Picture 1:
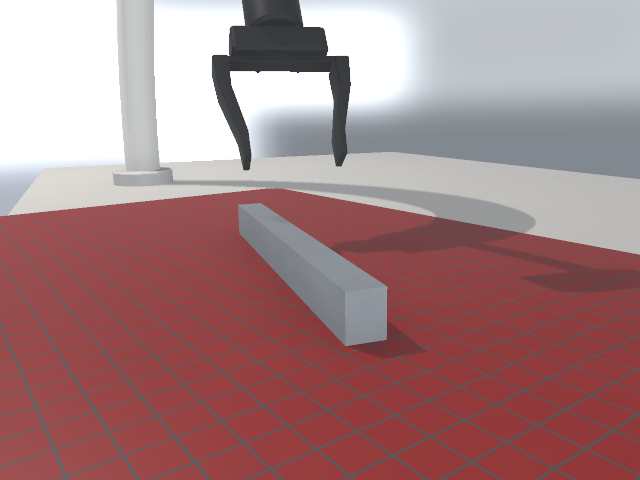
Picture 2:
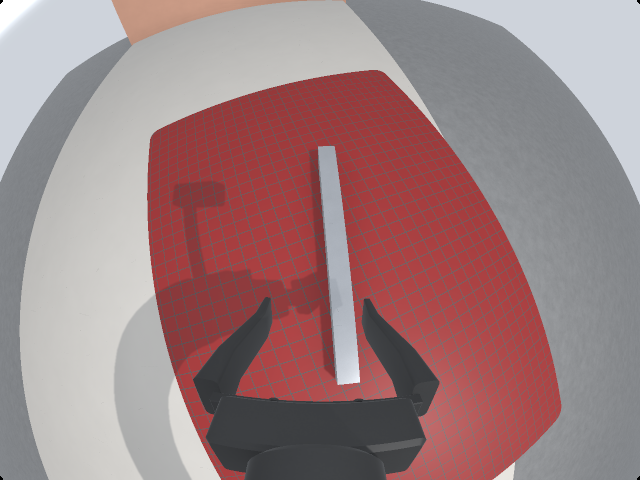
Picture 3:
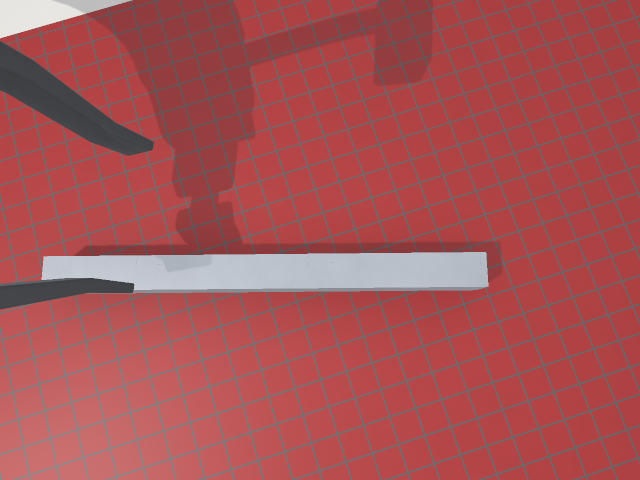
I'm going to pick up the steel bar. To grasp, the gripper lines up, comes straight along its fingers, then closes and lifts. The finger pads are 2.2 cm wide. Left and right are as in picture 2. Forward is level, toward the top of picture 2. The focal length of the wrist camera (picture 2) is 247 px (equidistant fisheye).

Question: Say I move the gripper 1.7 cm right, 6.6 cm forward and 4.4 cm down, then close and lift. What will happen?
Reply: It's held firmly, and lifts cleanly.

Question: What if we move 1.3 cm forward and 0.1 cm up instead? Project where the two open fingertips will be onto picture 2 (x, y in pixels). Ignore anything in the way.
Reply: (271, 292) and (361, 293)

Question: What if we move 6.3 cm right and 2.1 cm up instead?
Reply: (360, 308) and (450, 303)

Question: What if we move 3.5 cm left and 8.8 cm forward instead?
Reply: (239, 206) and (316, 206)
